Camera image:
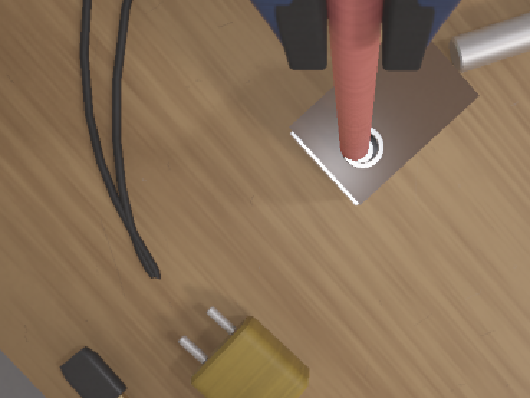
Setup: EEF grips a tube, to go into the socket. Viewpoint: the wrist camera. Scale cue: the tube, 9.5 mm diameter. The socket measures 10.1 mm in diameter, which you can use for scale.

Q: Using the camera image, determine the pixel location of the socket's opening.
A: (362, 146)

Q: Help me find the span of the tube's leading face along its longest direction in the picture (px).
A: 29

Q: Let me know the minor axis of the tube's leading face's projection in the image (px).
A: 28

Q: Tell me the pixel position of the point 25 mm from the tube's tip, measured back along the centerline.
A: (354, 123)

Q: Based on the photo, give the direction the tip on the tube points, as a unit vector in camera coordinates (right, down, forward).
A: [-0.02, 0.16, 0.99]

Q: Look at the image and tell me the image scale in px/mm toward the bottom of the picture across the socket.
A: 3.1

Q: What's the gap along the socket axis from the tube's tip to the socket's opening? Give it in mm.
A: Unclear when looking along the axis: roughly 0 to 17 mm. A look from the side would help.

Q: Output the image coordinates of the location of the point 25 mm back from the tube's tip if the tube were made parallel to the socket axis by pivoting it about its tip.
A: (357, 142)

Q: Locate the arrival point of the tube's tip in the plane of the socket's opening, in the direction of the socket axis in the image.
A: (354, 146)

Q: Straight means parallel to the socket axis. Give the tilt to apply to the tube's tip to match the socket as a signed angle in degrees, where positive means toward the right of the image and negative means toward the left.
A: -2°

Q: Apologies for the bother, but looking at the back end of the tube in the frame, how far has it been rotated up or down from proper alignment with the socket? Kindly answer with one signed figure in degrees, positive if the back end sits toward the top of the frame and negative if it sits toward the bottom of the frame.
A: +13°
